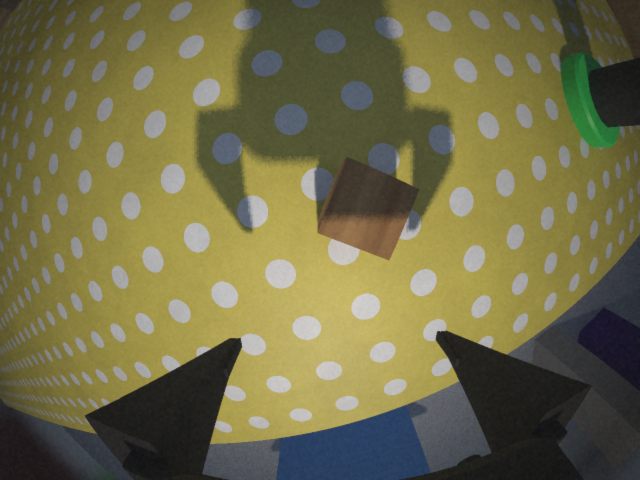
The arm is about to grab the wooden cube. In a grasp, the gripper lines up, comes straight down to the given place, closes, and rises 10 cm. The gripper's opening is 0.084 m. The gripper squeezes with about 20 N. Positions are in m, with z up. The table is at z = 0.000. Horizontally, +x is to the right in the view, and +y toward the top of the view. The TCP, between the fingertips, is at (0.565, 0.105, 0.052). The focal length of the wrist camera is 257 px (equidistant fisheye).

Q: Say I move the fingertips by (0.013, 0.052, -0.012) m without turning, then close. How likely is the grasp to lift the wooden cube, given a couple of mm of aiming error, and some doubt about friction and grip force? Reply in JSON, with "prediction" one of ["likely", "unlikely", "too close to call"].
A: {"prediction": "unlikely"}

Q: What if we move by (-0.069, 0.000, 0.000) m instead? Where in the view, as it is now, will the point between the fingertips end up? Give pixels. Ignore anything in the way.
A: (185, 335)

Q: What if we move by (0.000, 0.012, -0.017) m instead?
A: (340, 300)

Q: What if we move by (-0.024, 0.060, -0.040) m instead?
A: (288, 190)

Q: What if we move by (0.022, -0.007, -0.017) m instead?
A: (383, 333)

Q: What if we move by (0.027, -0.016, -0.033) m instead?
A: (383, 331)
